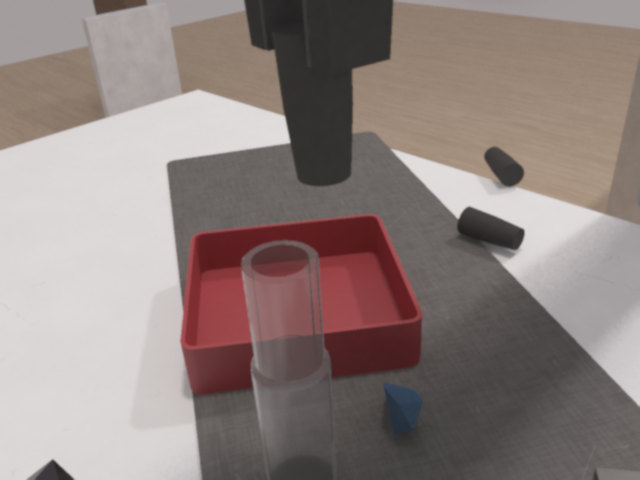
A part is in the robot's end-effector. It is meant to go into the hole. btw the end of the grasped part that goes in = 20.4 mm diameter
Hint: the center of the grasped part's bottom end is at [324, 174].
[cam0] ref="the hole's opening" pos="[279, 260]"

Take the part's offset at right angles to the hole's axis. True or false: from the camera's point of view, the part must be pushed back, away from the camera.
True
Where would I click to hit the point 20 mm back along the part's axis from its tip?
[318, 111]
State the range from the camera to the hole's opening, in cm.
21.6 cm
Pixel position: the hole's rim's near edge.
[280, 276]
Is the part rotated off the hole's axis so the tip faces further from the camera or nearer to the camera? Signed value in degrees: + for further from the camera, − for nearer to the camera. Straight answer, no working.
-1
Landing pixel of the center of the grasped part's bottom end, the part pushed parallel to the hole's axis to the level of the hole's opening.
[329, 274]
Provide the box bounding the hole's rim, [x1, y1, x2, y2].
[250, 244, 309, 276]
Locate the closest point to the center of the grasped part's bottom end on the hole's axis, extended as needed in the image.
[270, 163]
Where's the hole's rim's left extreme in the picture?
[250, 262]
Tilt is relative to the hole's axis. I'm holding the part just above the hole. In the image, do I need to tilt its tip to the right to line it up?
No
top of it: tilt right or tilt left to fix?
right
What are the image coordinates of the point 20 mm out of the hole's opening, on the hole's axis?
[274, 210]
